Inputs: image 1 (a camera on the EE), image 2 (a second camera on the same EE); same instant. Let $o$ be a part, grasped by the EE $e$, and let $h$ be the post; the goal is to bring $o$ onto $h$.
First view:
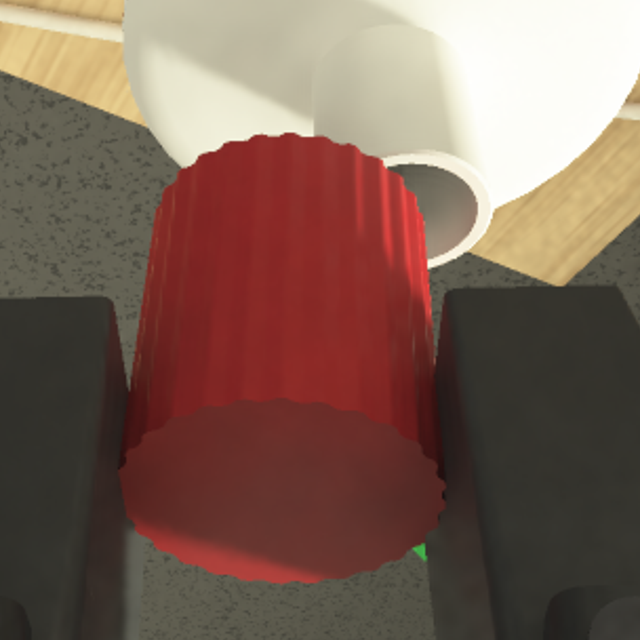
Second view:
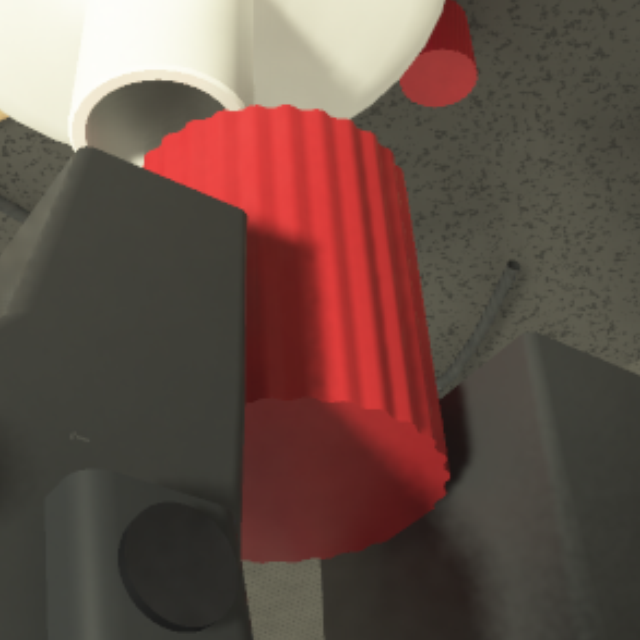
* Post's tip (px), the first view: (406, 215)
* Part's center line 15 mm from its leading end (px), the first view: (282, 415)
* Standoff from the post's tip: 2 mm
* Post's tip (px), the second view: (161, 137)
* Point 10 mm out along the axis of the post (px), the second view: (152, 254)
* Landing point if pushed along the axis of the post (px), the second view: (267, 184)
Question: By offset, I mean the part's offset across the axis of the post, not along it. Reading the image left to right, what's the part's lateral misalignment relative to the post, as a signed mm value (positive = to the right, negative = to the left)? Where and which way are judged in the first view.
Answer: -8 mm
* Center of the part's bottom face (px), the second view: (267, 203)
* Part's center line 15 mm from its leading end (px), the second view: (277, 398)
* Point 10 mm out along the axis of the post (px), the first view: (421, 328)
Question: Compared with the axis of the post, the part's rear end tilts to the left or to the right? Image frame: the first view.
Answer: Left
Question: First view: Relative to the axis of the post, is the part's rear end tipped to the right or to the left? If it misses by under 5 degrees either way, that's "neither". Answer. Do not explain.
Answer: neither
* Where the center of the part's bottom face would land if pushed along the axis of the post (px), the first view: (287, 217)
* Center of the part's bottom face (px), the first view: (288, 235)
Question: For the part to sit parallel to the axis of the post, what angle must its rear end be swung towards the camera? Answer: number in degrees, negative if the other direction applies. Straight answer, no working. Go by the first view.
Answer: -1
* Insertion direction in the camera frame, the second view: [0.00, -0.70, 0.72]
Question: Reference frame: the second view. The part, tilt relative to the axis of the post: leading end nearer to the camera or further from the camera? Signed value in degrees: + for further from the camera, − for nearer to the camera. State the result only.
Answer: -2
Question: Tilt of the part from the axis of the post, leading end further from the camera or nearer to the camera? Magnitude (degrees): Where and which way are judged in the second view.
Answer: 2 degrees nearer
